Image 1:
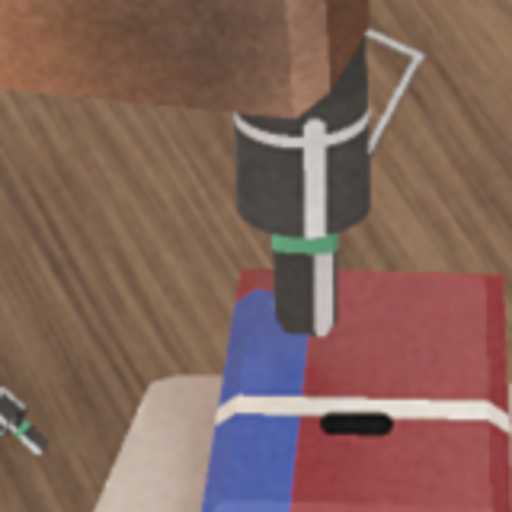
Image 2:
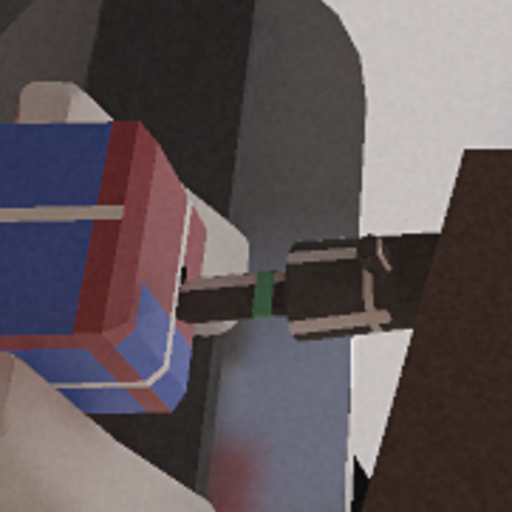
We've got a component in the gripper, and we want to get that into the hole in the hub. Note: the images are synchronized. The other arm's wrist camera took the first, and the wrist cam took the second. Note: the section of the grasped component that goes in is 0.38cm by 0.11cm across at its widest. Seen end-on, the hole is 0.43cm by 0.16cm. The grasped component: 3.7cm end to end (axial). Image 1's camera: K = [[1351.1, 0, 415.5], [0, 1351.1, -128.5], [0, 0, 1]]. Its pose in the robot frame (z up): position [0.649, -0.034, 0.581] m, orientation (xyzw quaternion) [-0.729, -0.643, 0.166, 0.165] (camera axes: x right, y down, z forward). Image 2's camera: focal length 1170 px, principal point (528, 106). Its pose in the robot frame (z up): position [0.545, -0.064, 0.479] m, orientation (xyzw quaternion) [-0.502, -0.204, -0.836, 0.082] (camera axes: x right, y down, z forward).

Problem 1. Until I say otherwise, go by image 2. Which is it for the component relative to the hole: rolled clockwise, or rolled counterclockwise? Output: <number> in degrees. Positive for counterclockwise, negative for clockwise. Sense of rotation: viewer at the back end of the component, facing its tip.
-4
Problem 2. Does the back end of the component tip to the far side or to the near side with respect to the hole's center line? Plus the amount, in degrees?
Near side, 8°
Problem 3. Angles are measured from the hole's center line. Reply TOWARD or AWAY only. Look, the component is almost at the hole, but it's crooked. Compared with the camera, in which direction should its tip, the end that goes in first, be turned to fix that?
TOWARD
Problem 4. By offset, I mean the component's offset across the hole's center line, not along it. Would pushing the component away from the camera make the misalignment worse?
No
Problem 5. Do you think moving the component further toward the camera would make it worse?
Yes
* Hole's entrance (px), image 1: (356, 423)
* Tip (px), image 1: (306, 330)
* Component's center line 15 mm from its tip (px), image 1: (301, 123)
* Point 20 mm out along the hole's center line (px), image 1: (350, 178)
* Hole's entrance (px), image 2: (181, 288)
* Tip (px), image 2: (179, 302)
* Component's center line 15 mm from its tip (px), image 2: (367, 284)
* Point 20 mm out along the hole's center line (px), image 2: (424, 282)
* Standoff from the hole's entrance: 1.6 mm
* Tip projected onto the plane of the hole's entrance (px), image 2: (158, 302)
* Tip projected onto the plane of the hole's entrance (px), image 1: (307, 347)
